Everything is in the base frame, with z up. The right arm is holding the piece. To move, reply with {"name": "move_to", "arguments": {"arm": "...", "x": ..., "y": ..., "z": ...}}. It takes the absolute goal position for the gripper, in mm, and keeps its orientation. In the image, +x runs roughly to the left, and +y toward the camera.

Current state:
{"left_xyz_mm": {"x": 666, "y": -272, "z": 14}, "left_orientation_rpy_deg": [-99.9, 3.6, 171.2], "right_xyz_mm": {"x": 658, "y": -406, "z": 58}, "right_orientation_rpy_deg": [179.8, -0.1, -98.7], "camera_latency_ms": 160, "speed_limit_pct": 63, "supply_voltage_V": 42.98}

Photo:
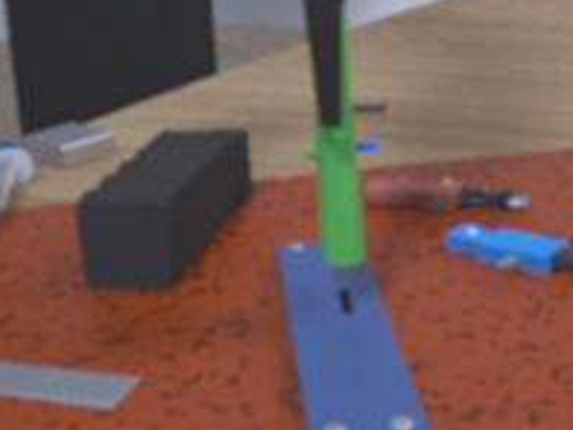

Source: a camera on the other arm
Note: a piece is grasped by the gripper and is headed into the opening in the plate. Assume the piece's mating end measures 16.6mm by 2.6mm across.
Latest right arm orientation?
[179.8, -0.1, -98.7]
